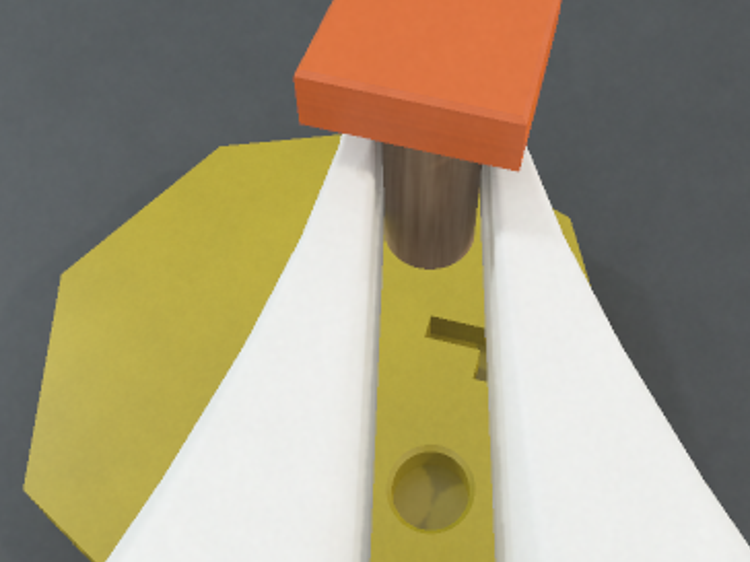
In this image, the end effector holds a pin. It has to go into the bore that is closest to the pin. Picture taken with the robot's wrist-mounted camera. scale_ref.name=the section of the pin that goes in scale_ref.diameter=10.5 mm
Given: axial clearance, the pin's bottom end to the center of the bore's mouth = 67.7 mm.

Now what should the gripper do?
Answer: Shift the pin 4 mm toward the camera. Then push it straight in.
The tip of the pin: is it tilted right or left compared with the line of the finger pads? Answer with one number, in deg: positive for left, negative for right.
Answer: 1
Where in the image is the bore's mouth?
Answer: [430, 487]
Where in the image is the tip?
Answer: [429, 235]
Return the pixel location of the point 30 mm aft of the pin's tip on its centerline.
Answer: [436, 51]
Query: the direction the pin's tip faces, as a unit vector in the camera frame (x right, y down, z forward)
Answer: [-0.03, 0.66, 0.75]
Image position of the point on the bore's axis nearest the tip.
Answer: [429, 261]
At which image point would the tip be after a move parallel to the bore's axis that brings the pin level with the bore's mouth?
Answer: [430, 466]
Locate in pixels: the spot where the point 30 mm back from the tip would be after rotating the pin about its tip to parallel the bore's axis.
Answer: [428, 44]
